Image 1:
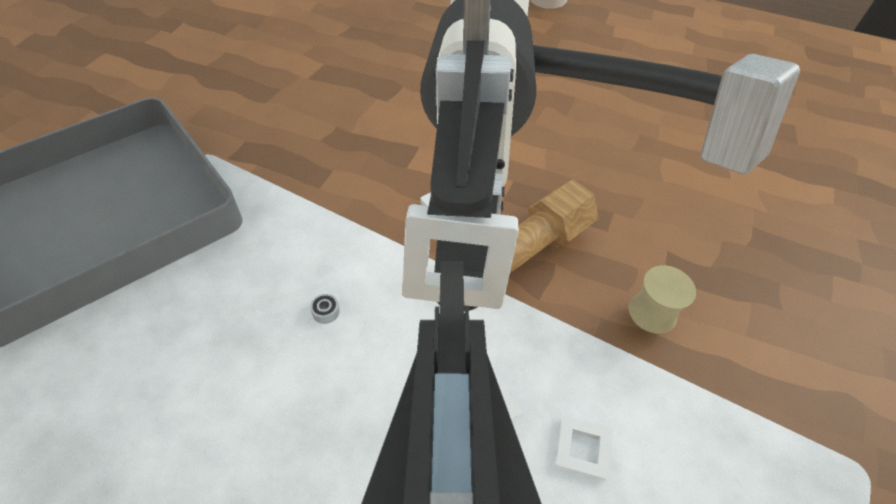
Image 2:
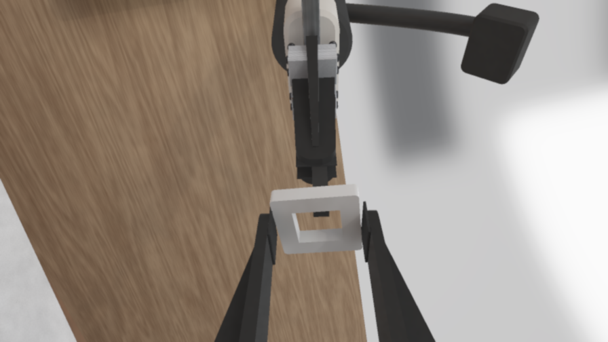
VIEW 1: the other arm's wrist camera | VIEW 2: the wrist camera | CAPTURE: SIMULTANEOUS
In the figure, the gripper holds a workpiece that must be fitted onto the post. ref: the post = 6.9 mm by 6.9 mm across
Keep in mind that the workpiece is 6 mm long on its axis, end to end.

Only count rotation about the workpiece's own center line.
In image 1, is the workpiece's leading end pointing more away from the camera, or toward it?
toward
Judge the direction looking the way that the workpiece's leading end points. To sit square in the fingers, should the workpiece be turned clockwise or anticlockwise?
clockwise
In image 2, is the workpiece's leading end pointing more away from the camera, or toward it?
away
